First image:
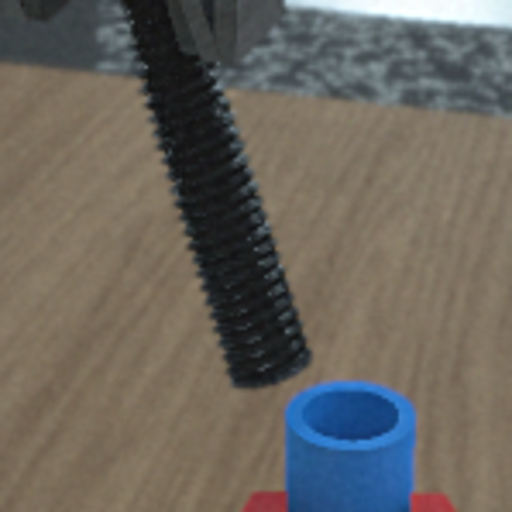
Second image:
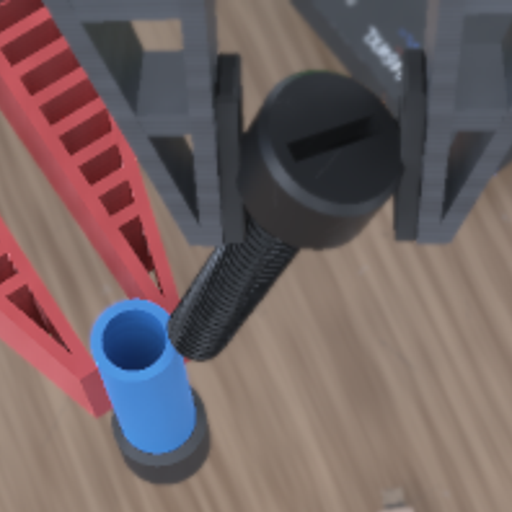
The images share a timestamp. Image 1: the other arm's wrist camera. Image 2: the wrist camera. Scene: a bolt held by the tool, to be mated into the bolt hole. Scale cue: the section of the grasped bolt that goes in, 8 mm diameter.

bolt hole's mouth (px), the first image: (350, 414)
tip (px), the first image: (272, 372)
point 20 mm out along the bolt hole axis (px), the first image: (356, 196)
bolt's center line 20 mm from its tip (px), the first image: (204, 158)
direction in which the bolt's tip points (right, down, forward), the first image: [0.29, 0.95, 0.07]
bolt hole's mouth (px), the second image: (133, 340)
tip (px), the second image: (196, 333)
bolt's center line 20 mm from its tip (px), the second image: (246, 263)
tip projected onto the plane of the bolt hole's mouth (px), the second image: (197, 338)
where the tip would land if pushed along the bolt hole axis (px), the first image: (272, 387)
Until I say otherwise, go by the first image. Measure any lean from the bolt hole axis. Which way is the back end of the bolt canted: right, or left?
It's canted left.
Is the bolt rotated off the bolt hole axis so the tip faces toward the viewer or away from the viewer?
toward
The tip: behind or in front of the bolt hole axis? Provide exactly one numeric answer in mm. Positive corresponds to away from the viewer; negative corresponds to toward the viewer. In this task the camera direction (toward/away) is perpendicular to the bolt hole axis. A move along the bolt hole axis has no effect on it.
+4.3
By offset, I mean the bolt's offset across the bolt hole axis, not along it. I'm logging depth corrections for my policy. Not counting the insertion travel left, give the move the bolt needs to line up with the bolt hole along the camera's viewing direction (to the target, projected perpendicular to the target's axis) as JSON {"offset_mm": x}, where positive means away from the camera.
{"offset_mm": -4.3}
